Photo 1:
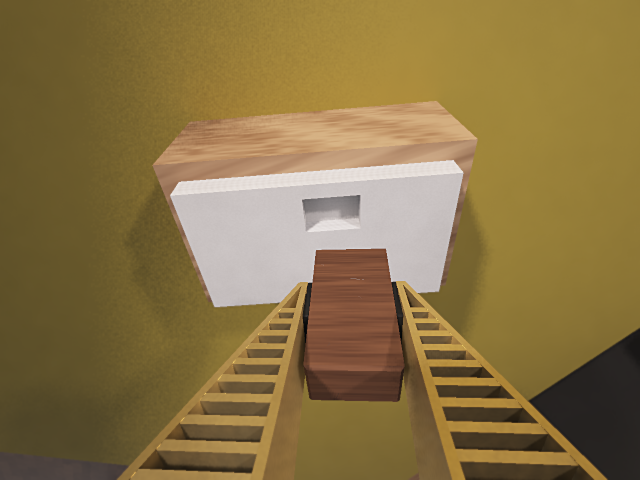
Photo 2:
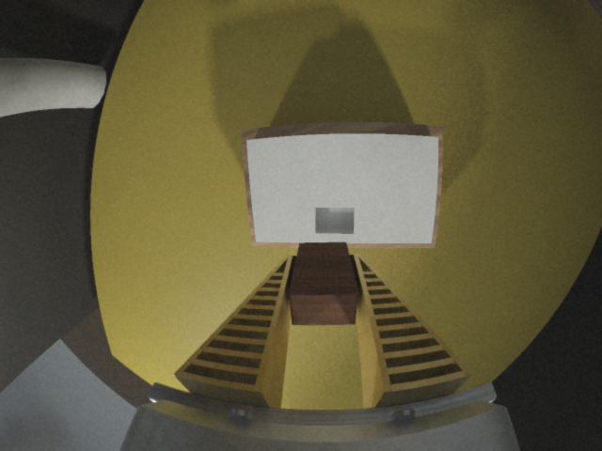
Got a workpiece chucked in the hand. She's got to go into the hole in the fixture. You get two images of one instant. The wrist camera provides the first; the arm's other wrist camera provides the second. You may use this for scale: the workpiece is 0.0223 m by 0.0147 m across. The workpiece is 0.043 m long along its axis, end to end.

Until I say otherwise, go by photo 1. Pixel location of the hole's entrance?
(332, 214)
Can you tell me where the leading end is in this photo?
(351, 264)
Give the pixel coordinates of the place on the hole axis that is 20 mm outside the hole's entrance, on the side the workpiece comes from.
(335, 242)
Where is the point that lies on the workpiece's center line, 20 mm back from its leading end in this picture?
(352, 310)
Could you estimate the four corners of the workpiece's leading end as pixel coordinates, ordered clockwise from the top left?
(318, 250), (383, 248), (381, 278), (321, 279)
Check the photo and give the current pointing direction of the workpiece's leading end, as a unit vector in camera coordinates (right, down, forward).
[0.06, -0.60, 0.80]
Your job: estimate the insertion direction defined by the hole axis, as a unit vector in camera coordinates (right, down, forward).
[-0.03, -0.61, 0.79]
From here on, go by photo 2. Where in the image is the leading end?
(323, 255)
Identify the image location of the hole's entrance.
(334, 220)
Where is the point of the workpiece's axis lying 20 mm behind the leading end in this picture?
(323, 276)
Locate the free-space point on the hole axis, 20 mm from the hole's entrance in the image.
(333, 231)
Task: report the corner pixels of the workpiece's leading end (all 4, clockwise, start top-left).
(301, 243), (344, 242), (343, 266), (302, 267)
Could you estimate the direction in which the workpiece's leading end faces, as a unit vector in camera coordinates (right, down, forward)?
[0.08, -0.32, 0.94]
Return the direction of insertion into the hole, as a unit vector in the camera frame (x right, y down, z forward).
[0.16, -0.31, 0.94]
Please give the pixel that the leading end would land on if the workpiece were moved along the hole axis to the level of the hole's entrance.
(327, 229)
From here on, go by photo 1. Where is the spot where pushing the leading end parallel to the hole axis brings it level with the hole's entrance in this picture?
(341, 202)
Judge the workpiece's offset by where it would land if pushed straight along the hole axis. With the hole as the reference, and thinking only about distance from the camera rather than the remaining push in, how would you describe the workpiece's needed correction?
Further from the camera
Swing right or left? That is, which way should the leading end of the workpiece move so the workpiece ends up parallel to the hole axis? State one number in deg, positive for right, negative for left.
-5
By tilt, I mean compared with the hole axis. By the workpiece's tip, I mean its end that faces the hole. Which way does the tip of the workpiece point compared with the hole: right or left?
Right
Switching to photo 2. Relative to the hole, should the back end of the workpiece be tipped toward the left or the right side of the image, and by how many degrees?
Toward the left side, 5 degrees
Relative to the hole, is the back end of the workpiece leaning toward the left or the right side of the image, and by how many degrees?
Toward the right side, 5 degrees
